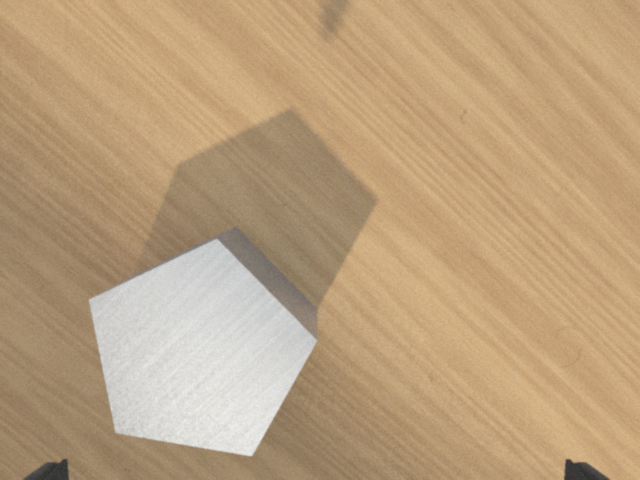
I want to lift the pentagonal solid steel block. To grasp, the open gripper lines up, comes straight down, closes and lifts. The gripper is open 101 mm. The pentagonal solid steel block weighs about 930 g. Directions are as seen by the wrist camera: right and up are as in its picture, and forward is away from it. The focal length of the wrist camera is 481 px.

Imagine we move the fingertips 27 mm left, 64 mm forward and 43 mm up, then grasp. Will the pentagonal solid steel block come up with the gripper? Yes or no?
No

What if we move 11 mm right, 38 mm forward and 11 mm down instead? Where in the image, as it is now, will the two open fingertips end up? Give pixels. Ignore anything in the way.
(178, 453) and (534, 453)

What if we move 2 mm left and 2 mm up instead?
(59, 467) and (553, 467)
